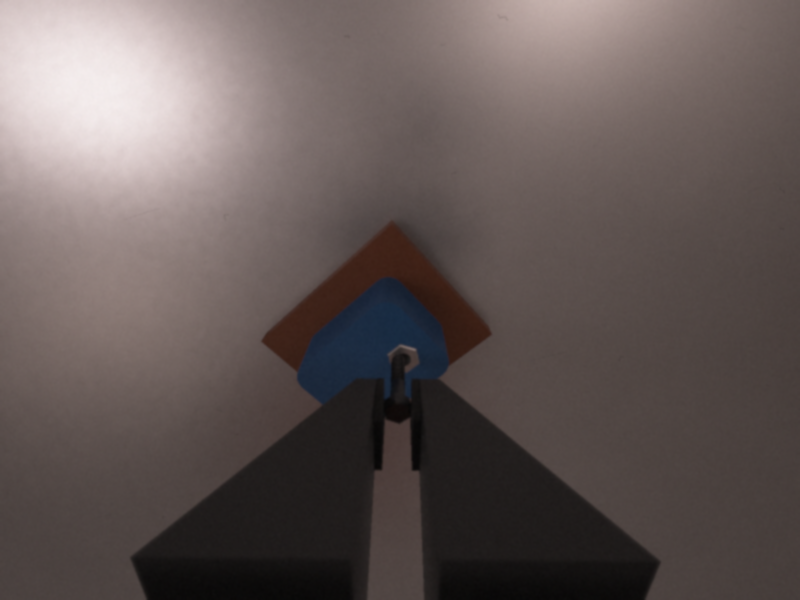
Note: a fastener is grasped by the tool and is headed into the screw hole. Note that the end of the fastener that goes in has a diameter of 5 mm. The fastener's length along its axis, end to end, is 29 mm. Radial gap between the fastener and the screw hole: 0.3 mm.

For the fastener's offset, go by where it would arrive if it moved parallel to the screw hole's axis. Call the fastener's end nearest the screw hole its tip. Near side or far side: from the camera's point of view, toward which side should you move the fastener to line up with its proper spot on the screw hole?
Far side

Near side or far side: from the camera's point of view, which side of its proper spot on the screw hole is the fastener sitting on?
Near side

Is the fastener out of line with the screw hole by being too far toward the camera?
Yes

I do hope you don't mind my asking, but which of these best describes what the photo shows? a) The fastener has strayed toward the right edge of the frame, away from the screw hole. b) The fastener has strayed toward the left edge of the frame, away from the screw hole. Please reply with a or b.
b
